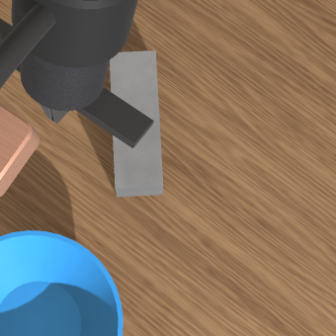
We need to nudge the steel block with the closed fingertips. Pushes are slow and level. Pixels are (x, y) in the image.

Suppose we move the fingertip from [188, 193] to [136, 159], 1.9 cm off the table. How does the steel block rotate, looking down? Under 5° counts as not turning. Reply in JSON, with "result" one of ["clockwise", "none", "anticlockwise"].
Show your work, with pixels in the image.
In the image, it goes mostly left.
The center of mass is at [136, 124].
The push's line passes below the center of mass.
Pushing left, below the center of mass, turns it clockwise.
Answer: {"result": "clockwise"}
